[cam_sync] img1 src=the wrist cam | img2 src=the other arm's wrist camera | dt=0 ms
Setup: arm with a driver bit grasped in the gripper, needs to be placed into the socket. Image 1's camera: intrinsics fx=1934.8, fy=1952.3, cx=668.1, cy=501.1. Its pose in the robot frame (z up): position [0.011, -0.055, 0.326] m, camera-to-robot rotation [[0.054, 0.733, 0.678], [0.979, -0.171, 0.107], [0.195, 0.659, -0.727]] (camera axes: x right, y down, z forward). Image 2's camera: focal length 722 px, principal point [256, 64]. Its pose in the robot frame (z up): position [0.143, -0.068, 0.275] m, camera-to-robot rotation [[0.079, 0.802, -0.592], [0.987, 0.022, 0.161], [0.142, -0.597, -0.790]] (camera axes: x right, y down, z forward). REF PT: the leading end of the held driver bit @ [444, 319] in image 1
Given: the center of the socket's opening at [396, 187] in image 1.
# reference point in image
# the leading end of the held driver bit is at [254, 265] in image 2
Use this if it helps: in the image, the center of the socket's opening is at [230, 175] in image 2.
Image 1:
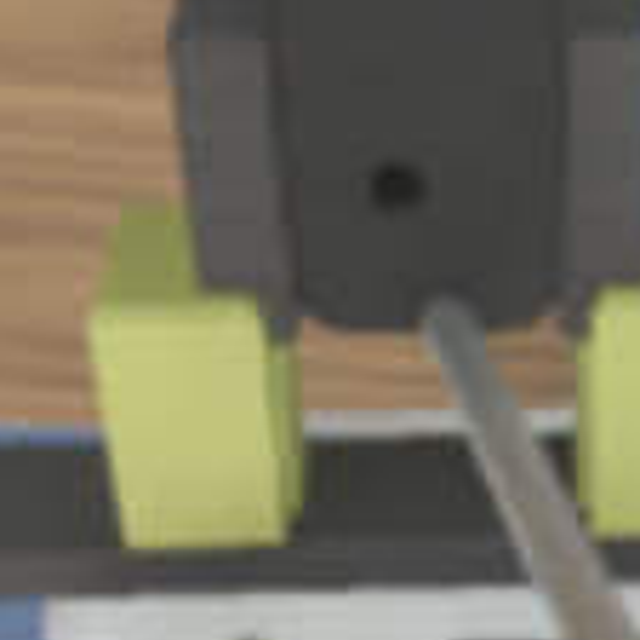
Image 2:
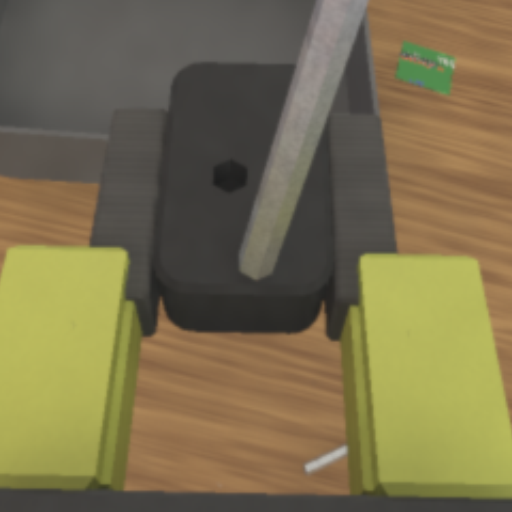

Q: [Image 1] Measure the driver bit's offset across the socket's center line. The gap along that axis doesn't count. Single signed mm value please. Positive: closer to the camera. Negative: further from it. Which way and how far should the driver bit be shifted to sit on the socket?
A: 12.2

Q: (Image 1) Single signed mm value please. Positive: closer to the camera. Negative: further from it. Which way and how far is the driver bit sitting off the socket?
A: -12.2

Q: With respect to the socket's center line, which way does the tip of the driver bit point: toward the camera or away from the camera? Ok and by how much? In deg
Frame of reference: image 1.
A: away, 17°

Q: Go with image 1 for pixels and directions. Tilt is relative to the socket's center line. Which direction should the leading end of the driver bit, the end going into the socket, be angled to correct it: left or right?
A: right

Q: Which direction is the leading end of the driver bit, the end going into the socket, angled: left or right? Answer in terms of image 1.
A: left
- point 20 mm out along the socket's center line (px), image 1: [389, 338]
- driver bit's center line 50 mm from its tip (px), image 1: [575, 589]
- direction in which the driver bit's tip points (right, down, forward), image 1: [-0.26, -0.41, 0.87]
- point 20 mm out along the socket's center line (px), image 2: [229, 87]
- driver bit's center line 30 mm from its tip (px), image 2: [319, 69]
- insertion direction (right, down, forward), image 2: [-0.02, 0.60, 0.80]
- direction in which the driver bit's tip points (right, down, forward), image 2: [-0.21, 0.79, 0.58]
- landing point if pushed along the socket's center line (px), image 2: [254, 268]
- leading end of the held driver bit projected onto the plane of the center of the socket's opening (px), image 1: [444, 313]
